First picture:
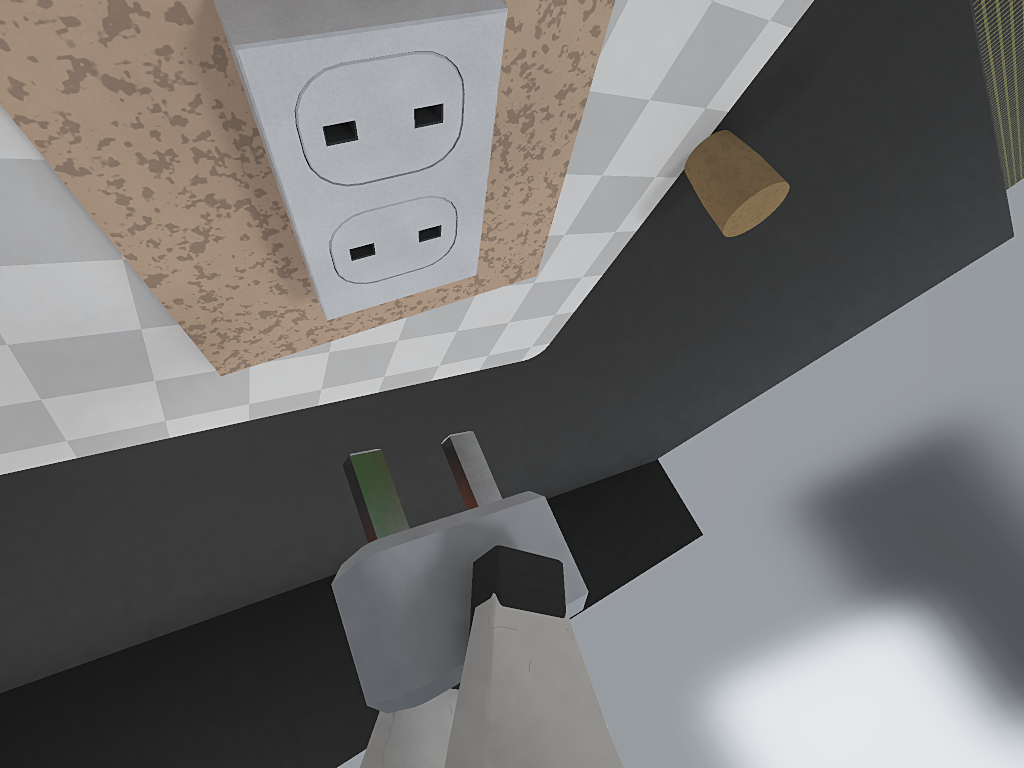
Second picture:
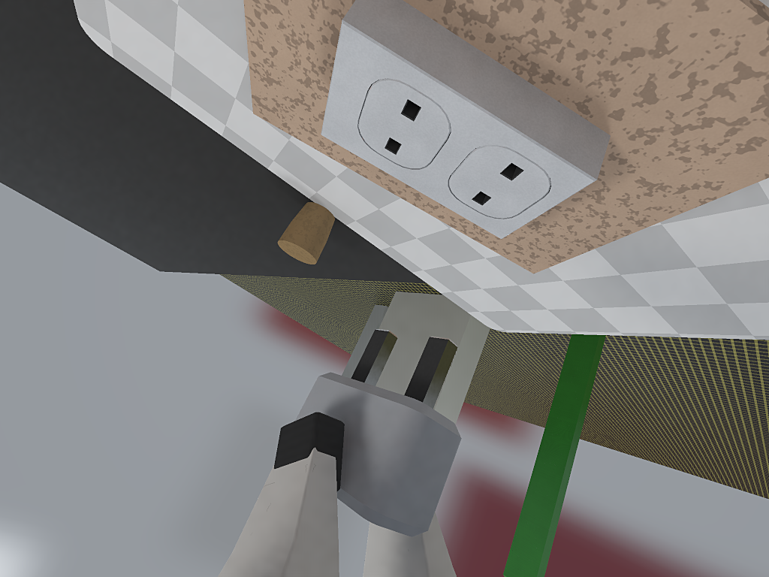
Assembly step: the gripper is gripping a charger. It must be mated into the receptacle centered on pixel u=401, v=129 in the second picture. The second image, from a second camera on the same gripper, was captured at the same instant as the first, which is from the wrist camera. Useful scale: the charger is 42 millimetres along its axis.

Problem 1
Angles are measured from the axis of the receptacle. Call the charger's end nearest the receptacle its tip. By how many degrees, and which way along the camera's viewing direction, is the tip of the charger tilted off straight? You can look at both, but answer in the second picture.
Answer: 2° away from the camera
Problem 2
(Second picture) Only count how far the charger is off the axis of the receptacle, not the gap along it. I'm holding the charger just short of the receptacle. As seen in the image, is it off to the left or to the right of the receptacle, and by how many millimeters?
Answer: To the right, 31.6 mm
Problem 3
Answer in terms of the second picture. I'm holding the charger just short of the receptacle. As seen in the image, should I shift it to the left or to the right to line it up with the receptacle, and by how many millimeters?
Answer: To the left, 31.6 mm
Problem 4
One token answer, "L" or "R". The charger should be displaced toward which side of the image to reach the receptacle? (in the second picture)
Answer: L
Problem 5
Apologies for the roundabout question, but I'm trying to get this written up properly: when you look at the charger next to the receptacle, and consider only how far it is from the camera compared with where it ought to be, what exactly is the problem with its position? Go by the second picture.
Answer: It's too close to the camera
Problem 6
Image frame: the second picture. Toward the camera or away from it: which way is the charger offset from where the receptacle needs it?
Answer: Toward
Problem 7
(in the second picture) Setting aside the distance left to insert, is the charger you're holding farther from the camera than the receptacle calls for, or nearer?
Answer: Nearer
